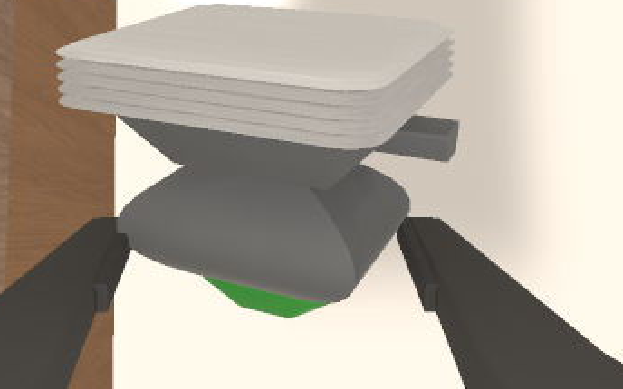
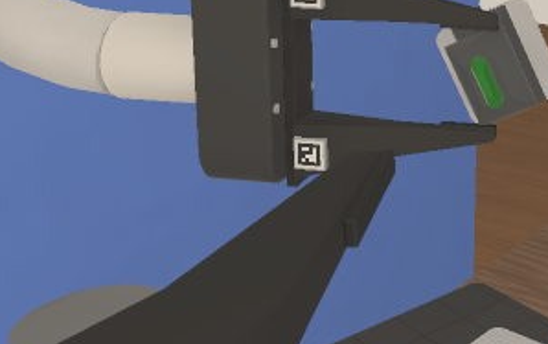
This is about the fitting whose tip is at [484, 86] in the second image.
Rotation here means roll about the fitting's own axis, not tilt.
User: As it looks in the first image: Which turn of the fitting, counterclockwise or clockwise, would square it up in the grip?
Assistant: counterclockwise
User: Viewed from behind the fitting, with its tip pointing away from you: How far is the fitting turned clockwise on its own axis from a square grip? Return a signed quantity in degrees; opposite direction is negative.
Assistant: 25
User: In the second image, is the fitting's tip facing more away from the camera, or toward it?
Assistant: toward
